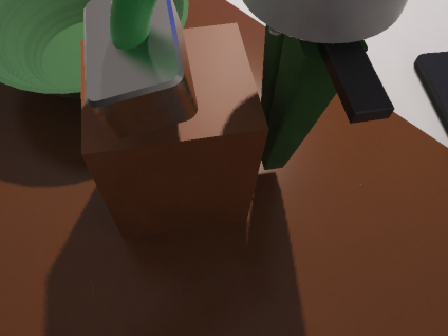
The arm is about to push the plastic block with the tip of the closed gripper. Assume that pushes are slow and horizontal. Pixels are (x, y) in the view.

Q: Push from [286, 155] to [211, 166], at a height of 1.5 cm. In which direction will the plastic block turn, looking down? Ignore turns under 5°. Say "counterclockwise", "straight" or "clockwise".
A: straight
